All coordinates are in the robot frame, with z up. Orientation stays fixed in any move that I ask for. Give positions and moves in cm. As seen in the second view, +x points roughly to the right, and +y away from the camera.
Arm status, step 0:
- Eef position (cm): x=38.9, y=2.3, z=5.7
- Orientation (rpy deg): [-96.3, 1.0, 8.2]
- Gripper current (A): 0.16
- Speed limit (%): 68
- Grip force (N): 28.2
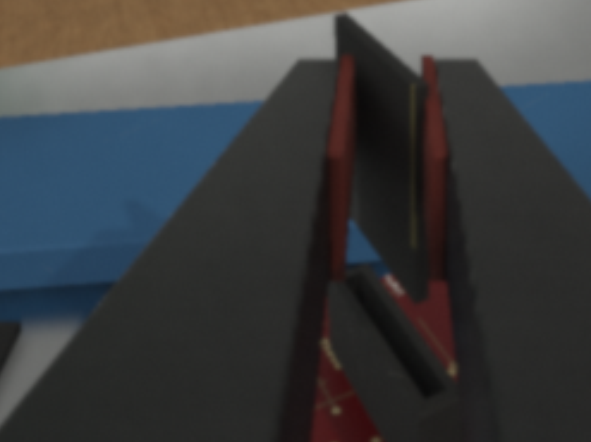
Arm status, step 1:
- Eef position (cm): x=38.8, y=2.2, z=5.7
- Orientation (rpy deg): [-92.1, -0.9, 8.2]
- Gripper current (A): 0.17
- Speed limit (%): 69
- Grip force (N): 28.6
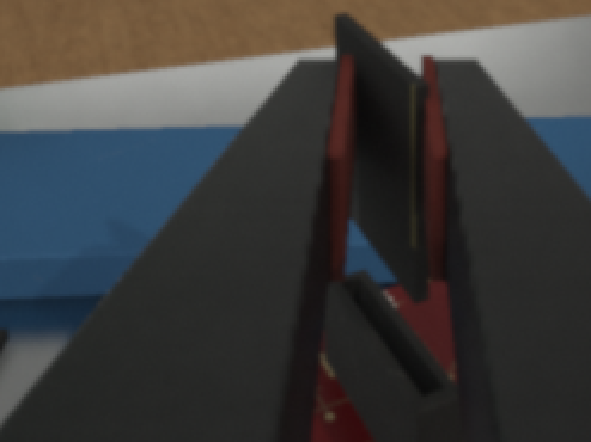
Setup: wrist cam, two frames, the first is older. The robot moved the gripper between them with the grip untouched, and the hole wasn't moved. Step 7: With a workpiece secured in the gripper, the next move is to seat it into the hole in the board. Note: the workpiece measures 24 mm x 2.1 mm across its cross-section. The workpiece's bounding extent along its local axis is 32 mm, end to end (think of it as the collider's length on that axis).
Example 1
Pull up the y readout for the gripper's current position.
2.2 cm

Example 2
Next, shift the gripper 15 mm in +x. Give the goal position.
x=40.3, y=2.2, z=5.7
